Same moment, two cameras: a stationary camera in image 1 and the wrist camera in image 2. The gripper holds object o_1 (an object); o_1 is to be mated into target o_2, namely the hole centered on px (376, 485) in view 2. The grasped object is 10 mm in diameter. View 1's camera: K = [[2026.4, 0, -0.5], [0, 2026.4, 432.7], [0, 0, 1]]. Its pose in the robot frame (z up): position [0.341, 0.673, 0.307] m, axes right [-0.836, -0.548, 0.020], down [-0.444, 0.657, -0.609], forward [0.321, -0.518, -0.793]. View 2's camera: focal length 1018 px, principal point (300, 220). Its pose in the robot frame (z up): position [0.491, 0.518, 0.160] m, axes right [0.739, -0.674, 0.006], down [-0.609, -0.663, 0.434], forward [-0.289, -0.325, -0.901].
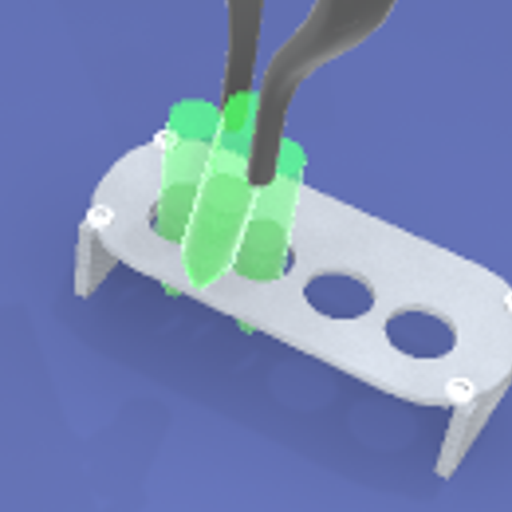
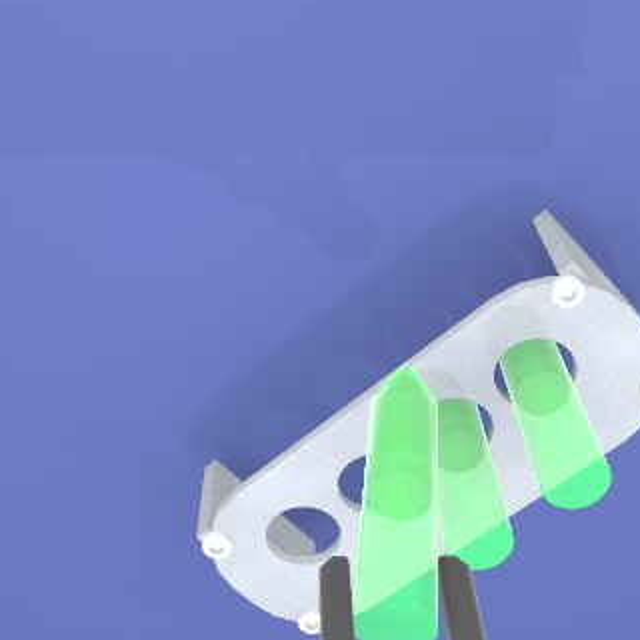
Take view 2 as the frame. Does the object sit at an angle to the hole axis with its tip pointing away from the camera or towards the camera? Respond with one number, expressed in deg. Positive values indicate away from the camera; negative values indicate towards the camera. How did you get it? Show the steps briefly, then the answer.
If it were straight, the object would be seen about 35° from end-on
It's seen about 38° from end-on
Its rear end leans 38 - 35 = 3° away from the camera, so its tip points towards the camera
Final answer: -3
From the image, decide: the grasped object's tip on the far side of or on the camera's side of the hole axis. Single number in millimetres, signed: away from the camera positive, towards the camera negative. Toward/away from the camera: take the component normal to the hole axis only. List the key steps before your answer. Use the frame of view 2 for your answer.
View 2: tip at (406, 371), hole at (376, 485)
View 1: tip at (197, 283), hole at (339, 292)
Let g be the gap along the axis, d the offset away from view 2's camera, and s the offset to the right in view 2
s ≈ 7.4 mm
In view 2 it looks -16.7 mm out along the axis: 0.65 g + 0.76 d - 0.02 s = -16.7
In view 1 it looks -25.7 mm across the axis (right is positive): 0.78 d - 0.62 s = -25.7
Solving: g = 6.2 mm, d = -27.1 mm
Final answer: -27.1
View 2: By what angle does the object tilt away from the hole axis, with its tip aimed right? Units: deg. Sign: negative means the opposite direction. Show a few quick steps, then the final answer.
Tip at (406, 371)
30 mm back along its center line: (399, 512)
If it were straight, that would be at (429, 502)
The difference has a component of 30.7 px left
At about 7.71 px/mm, that's 30.7 / 7.71 = 4.0 mm
Its rear end leans asin(4.0 / 30) = 8° that way, so its tip points right
Final answer: +8
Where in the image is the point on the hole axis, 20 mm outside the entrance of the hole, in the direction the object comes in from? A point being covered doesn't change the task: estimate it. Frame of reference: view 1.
(356, 219)
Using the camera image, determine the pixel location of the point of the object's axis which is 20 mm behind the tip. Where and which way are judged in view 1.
(219, 218)
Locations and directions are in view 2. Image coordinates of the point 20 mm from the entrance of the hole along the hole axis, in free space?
(385, 571)
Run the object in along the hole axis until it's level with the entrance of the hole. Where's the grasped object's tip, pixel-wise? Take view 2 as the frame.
(402, 350)
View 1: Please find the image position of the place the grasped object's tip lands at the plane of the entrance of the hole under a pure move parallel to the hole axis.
(194, 305)
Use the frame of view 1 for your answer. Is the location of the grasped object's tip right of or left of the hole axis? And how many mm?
26.2 mm left
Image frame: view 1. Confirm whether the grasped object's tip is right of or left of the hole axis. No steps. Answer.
left
